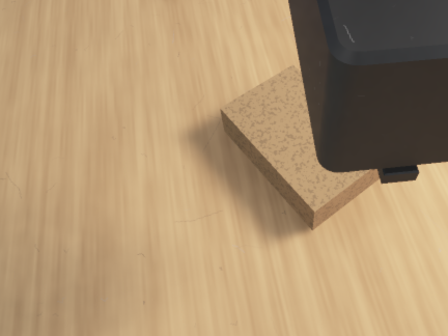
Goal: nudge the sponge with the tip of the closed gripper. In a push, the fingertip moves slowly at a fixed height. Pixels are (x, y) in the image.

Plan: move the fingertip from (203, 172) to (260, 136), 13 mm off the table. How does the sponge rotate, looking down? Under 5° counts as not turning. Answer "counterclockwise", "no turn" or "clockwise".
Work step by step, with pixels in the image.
In the image, it goes mostly right.
The center of mass is at (301, 141).
The push's line passes above the center of mass.
Pushing right, above the center of mass, turns it clockwise.
Answer: clockwise
